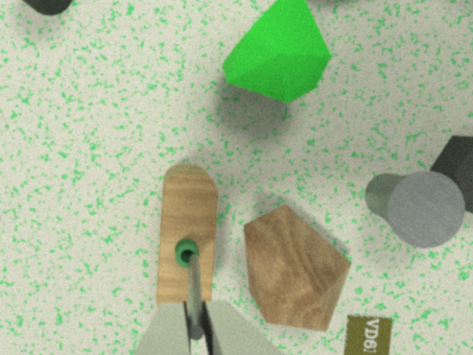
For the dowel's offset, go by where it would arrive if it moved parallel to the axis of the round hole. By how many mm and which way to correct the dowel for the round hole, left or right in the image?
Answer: 2.5 mm left
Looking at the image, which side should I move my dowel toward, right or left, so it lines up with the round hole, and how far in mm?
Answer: Left, 2.5 mm
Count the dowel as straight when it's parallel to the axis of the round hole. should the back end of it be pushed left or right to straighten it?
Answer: right
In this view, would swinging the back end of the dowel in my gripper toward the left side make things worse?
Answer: Yes
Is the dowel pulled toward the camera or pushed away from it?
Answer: pushed
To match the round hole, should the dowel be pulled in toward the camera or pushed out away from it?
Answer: Pulled in
